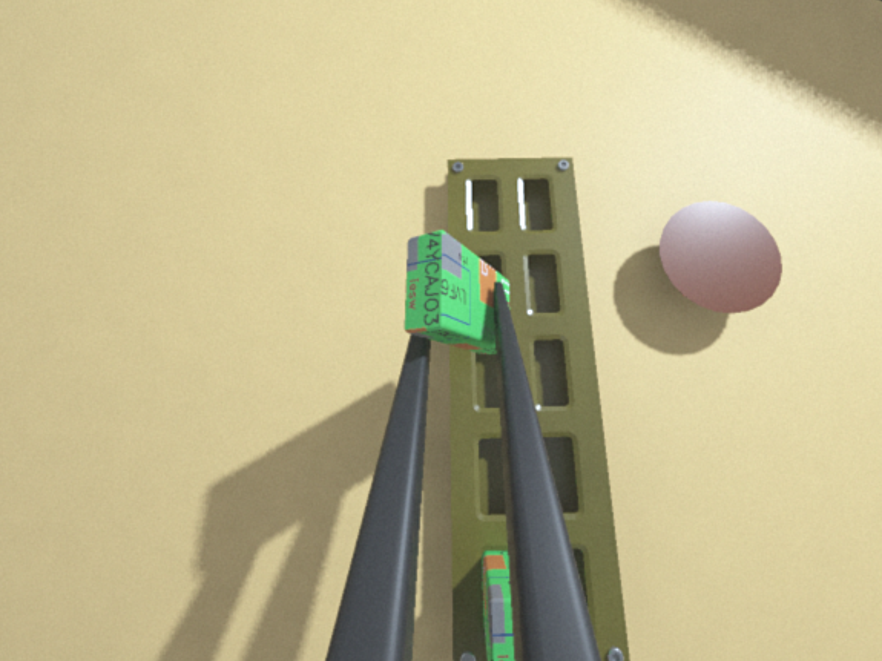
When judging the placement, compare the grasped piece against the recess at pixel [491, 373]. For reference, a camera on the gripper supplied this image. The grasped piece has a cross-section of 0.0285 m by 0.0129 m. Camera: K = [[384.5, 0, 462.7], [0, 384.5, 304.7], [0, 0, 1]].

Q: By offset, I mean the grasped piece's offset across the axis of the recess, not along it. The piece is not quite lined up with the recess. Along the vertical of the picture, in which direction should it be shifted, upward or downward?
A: Downward
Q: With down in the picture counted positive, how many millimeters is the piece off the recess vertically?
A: -18.7 mm
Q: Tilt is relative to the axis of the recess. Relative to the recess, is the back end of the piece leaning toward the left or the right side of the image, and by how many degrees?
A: Toward the left side, 28 degrees
